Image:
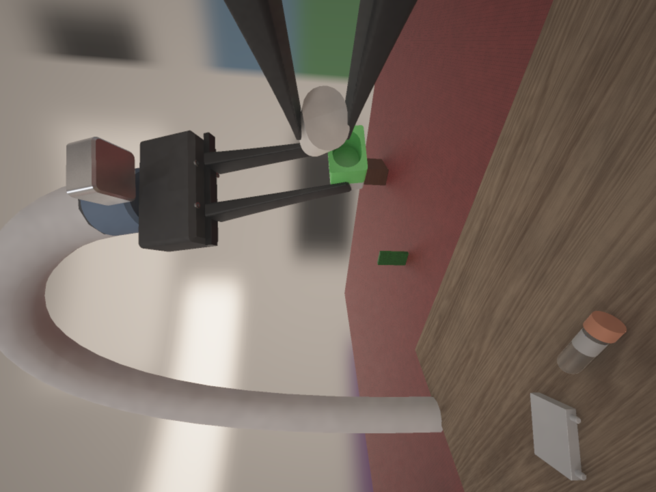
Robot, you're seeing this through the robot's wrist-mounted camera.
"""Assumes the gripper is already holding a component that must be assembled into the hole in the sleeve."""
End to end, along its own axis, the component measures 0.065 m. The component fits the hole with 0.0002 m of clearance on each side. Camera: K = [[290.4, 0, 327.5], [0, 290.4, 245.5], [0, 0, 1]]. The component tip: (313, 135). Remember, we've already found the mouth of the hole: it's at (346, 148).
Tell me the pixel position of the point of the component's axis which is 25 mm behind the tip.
(317, 131)
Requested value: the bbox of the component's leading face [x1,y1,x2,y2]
[297, 114, 328, 156]
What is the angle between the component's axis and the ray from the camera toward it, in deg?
7
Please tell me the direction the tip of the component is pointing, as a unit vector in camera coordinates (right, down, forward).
[-0.13, -0.26, 0.96]
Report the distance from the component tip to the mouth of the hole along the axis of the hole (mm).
6
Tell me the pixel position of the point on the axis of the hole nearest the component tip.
(347, 144)
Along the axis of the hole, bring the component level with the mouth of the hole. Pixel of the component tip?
(314, 140)
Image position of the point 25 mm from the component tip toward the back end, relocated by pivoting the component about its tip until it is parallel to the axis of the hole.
(309, 112)
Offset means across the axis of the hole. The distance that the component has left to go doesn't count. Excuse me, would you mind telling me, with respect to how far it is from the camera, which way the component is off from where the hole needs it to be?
Too far from the camera
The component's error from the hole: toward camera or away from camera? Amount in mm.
Away from camera, 7 mm.
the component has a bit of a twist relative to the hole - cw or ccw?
ccw
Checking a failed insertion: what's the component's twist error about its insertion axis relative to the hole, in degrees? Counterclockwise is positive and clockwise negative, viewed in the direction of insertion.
8°
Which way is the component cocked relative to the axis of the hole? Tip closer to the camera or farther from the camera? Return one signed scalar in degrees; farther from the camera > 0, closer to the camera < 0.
+23
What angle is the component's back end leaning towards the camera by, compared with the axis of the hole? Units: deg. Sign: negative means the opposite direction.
+23
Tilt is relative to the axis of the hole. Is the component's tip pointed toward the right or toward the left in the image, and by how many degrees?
Toward the left, 8°
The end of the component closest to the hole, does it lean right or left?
It leans left.
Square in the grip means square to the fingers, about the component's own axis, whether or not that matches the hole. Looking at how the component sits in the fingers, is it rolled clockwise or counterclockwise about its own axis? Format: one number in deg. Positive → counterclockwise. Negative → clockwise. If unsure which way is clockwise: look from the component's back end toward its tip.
+11
